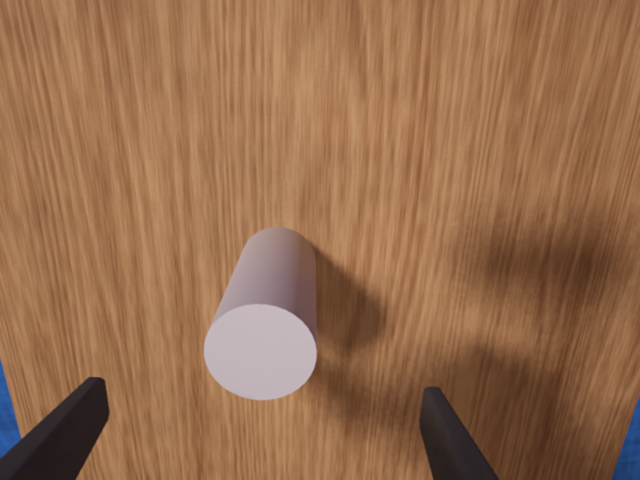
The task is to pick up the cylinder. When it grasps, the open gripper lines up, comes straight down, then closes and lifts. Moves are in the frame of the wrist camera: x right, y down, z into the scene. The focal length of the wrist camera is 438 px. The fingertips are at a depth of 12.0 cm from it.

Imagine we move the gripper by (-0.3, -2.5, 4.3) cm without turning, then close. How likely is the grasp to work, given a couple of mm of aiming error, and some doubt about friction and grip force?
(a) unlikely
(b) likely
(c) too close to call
b
